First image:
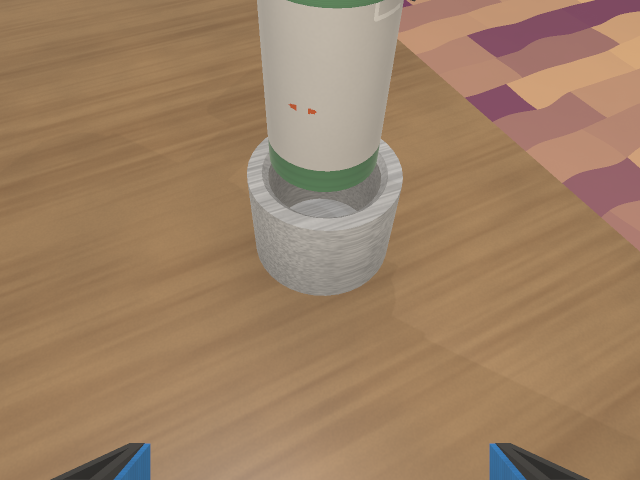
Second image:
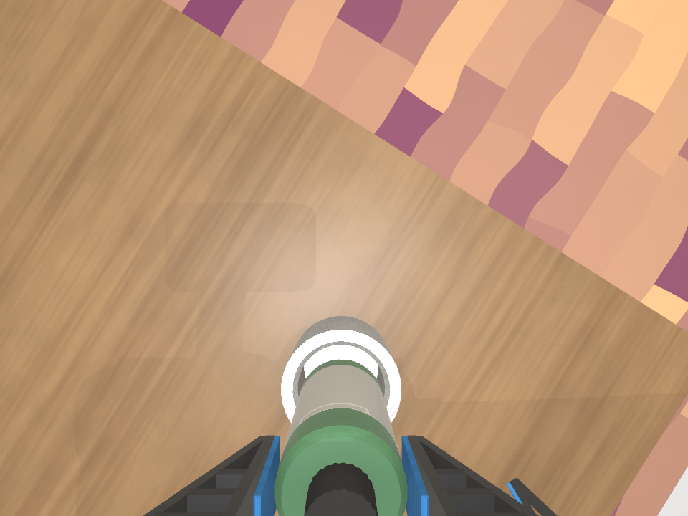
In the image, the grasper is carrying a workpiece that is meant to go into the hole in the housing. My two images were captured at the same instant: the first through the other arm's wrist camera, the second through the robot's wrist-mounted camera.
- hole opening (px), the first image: (325, 170)
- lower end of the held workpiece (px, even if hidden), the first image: (323, 157)
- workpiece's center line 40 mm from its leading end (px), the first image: (328, 36)
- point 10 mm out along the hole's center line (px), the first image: (326, 146)
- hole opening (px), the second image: (341, 389)
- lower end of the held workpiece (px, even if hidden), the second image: (341, 399)
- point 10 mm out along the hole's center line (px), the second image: (341, 398)
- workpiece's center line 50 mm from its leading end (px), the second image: (341, 458)
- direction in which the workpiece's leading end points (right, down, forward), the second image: [0.00, 0.00, 1.00]
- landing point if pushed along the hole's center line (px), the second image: (341, 393)
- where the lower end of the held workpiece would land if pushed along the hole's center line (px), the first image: (322, 172)
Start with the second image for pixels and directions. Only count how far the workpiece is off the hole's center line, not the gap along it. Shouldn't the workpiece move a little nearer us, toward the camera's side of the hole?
Yes
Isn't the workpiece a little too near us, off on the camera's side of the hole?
No
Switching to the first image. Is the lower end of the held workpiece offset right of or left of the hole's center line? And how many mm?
left, 0.7 mm
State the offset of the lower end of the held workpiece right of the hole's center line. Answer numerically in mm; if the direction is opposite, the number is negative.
-0.7
